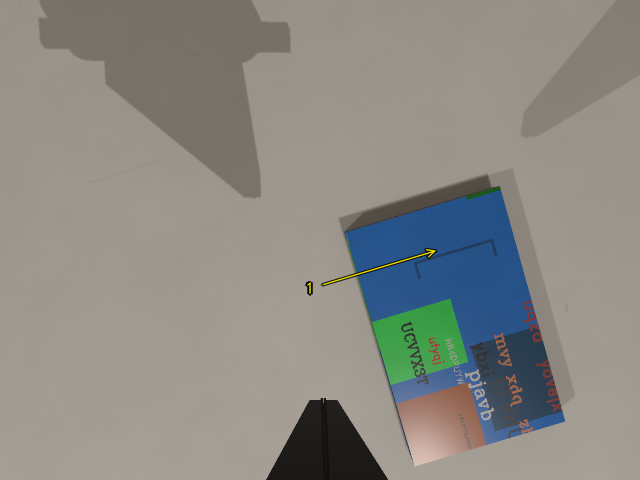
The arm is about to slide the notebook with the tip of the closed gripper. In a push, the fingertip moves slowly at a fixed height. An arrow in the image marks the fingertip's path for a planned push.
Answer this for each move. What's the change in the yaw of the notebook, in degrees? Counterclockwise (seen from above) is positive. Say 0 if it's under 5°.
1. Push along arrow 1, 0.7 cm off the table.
-27
